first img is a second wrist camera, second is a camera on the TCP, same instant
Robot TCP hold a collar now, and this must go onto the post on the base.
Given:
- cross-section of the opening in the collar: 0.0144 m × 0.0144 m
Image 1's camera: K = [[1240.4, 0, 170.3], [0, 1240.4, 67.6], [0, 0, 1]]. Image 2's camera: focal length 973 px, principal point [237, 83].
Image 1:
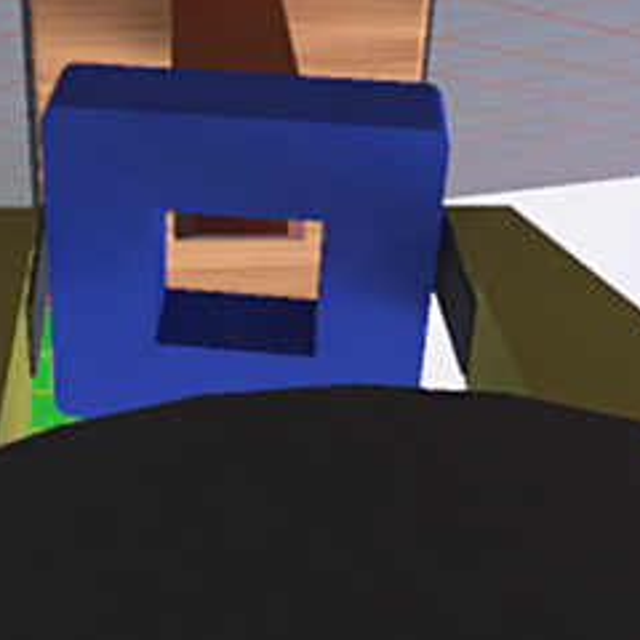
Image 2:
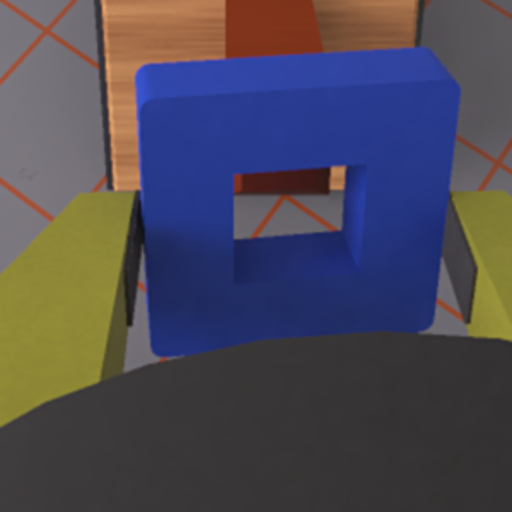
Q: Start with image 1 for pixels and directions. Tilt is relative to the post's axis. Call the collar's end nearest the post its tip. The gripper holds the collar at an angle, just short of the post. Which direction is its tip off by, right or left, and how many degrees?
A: Right, 8 degrees

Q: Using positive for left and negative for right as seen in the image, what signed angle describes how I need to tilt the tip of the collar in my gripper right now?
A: 8°

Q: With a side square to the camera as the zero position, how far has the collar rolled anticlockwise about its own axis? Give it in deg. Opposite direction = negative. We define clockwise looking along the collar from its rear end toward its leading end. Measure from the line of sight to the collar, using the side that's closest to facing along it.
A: 4

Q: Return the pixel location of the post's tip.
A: [242, 196]

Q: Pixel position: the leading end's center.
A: [243, 230]

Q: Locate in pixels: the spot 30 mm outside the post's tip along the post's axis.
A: [267, 412]

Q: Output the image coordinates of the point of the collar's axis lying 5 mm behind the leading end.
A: [239, 262]

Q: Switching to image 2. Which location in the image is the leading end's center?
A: [284, 184]

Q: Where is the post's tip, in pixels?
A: [279, 158]

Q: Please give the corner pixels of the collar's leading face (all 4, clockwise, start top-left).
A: [133, 63], [435, 44], [411, 286], [146, 311]

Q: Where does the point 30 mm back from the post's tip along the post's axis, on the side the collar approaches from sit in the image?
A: [295, 324]

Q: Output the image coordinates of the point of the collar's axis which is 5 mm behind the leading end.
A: [292, 208]

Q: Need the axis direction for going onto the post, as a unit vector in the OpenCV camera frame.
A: [-0.01, -0.45, 0.89]

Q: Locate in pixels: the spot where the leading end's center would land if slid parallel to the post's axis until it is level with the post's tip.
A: [281, 158]

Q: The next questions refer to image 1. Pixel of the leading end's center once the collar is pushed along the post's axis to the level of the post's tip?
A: [239, 196]
